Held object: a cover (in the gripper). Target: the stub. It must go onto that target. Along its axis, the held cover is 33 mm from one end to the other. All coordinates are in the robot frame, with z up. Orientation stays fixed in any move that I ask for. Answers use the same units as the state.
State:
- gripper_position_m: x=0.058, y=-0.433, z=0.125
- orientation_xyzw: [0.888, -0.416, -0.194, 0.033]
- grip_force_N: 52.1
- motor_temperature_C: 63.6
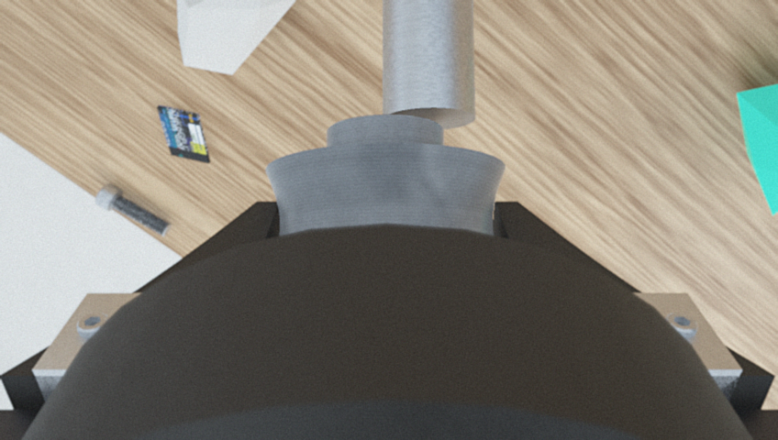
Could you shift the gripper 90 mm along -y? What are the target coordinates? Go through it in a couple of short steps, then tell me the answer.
Now at x=0.058, y=-0.433, z=0.125
Move by x=0.000, y=-0.090, z=0.000
x: 0.058 + 0.000 = 0.058
y: -0.433 - 0.090 = -0.523
z: 0.125 + 0.000 = 0.125
Answer: x=0.058, y=-0.523, z=0.125
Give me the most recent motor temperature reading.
63.6 C
